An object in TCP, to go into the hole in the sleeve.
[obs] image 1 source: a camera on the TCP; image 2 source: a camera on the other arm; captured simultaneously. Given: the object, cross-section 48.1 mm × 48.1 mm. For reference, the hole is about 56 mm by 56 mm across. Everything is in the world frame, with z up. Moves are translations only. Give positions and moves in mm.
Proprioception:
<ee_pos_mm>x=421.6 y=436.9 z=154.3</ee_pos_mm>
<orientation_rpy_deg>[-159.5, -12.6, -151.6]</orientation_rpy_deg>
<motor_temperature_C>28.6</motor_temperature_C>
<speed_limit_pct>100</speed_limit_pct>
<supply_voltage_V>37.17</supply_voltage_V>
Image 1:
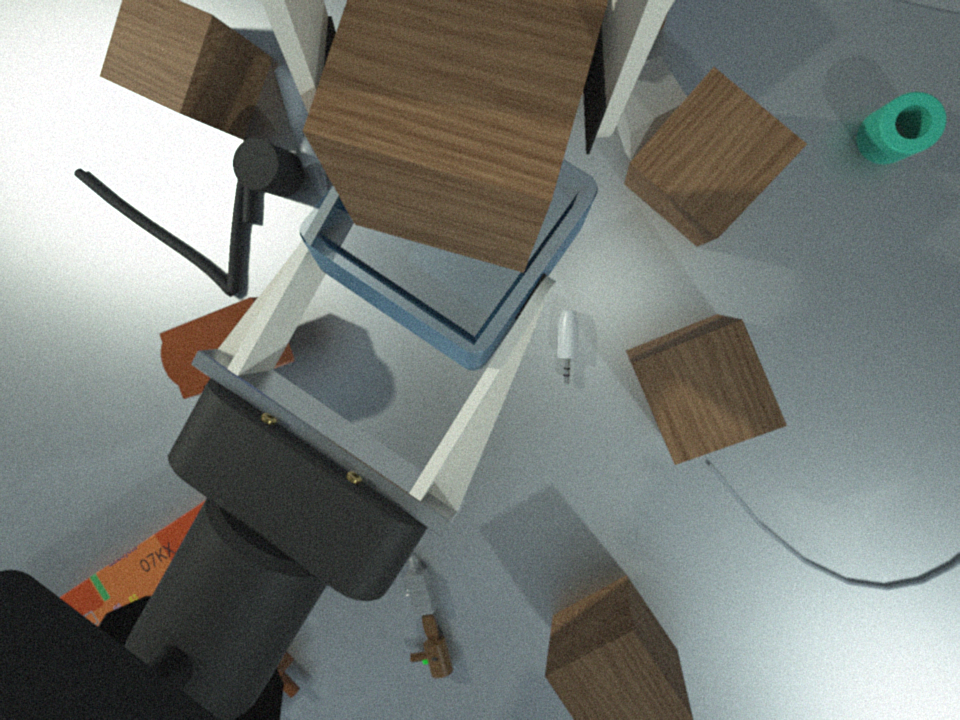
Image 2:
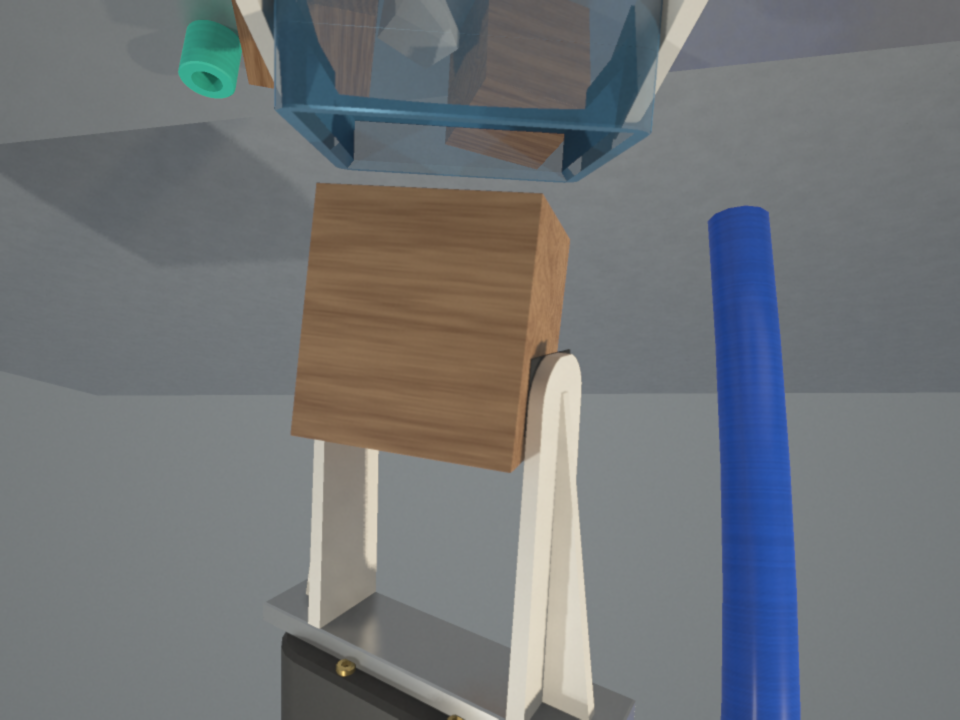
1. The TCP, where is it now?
x=421.6 y=436.9 z=154.3

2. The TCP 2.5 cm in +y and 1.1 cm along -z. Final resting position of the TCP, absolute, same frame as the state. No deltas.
x=421.6 y=461.9 z=143.3
